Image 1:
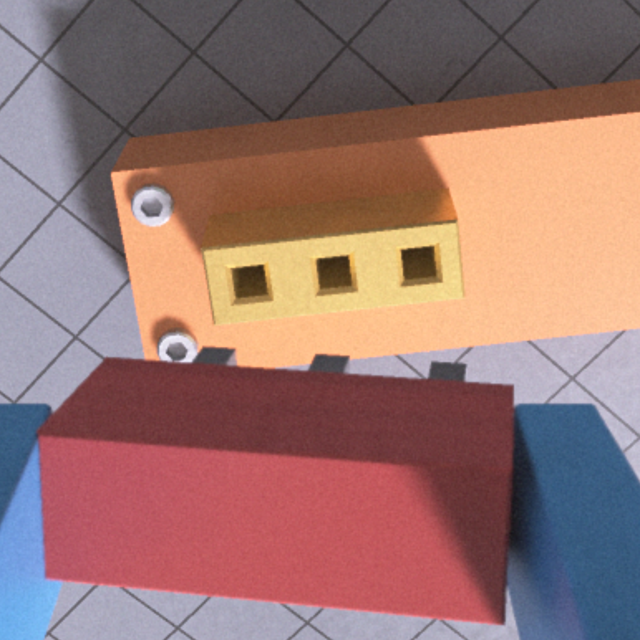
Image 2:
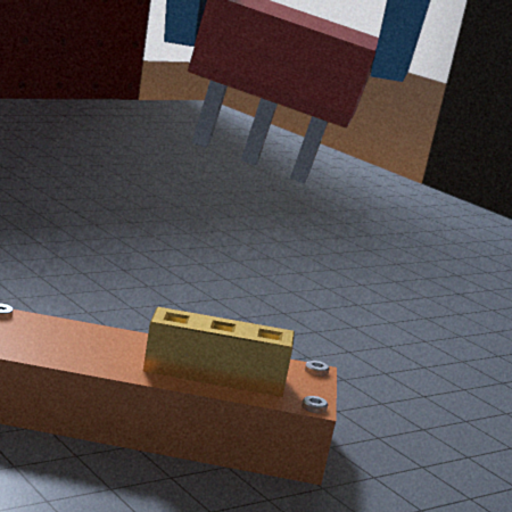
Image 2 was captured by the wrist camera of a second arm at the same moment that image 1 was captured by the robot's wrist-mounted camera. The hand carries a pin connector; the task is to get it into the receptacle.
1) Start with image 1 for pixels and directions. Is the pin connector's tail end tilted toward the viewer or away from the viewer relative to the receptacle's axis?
toward

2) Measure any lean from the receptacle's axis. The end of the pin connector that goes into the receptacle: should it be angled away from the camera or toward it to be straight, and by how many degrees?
Toward the camera, 6°

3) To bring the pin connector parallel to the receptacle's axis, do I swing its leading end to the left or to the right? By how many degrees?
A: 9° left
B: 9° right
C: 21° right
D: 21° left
A

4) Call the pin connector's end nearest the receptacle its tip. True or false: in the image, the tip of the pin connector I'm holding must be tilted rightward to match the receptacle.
False

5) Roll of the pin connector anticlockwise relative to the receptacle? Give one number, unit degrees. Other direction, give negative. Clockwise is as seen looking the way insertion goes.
-7

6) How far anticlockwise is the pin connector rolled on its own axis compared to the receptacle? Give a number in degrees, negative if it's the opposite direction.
-7

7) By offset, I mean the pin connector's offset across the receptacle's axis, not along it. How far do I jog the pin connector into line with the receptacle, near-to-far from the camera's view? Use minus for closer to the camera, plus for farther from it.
+8 mm

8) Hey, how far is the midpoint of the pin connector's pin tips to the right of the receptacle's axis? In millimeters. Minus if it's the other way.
0
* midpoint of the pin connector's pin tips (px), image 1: (332, 371)
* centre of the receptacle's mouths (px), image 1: (334, 274)
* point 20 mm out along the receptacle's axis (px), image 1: (335, 336)
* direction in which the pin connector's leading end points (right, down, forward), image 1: [0.16, -0.21, 0.96]
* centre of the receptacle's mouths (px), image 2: (223, 326)
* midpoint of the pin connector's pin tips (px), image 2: (249, 160)
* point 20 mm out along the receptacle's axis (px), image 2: (236, 250)
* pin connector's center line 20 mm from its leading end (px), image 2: (277, 76)
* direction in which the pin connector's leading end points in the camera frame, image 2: [-0.24, 0.79, 0.57]
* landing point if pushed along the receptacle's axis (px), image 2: (218, 336)
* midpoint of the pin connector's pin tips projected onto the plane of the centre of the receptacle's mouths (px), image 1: (330, 224)

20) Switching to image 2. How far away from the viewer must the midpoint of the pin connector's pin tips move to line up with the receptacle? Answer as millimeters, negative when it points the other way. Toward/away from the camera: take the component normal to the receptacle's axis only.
8
